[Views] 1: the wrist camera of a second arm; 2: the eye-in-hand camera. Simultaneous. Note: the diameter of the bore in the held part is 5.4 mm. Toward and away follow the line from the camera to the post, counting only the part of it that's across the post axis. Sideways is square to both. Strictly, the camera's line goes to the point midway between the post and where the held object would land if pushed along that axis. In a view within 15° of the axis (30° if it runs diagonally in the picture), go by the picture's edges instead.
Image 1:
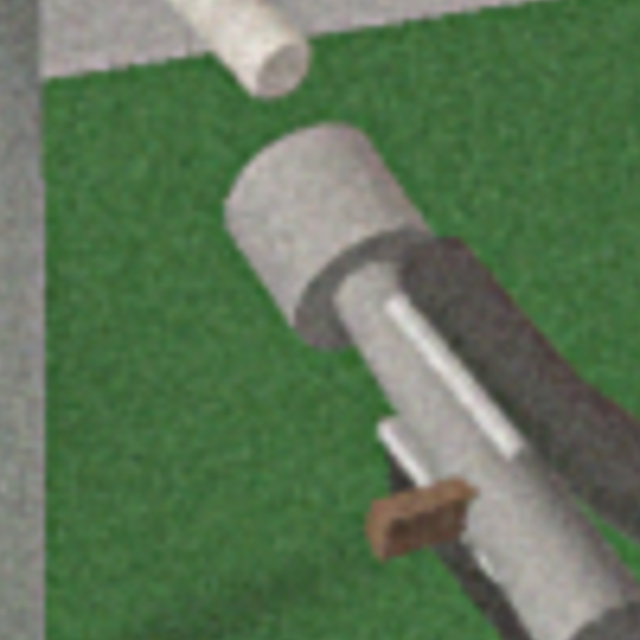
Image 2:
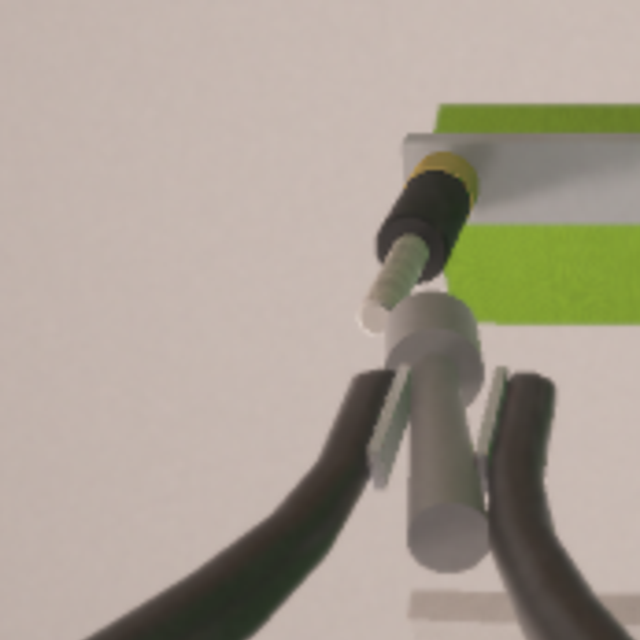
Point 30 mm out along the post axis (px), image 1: (510, 304)
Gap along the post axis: 0.0031 m
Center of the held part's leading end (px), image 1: (296, 183)
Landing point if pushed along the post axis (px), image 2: (435, 322)
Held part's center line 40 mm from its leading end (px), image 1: (582, 607)
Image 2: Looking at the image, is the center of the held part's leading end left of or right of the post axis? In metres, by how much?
Right, 0.0066 m
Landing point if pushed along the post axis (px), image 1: (275, 160)
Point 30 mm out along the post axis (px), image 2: (314, 442)
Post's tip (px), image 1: (282, 70)
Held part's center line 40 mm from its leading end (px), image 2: (447, 519)
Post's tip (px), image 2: (375, 319)
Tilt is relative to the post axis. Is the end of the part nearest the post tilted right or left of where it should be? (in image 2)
left
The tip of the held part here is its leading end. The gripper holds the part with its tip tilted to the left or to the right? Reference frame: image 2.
The tip is tilted to the left.
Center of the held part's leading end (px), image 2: (431, 333)
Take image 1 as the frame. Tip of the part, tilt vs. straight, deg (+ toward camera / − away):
9°
